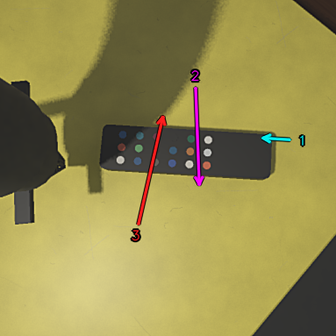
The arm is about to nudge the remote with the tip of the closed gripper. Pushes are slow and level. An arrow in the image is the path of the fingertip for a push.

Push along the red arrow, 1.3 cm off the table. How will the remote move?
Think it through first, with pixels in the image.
The push goes from (138, 223) to (162, 117).
In the image, it goes mostly up.
The center of mass is at (186, 152).
The push's line passes left of the center of mass.
Pushing up, left of the center of mass, turns it clockwise.
Answer: It slides, and turns clockwise by about 35° (seen from above).
